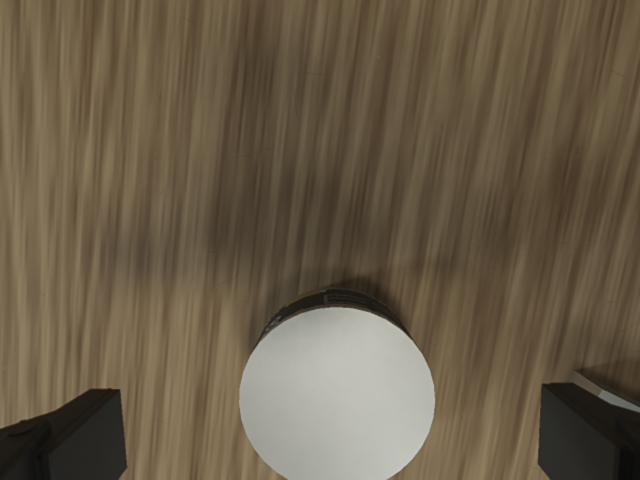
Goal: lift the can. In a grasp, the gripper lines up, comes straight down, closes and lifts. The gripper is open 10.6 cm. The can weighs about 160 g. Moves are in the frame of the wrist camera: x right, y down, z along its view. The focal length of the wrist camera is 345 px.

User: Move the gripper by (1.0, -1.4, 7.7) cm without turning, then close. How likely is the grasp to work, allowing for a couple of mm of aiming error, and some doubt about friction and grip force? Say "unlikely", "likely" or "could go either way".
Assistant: could go either way
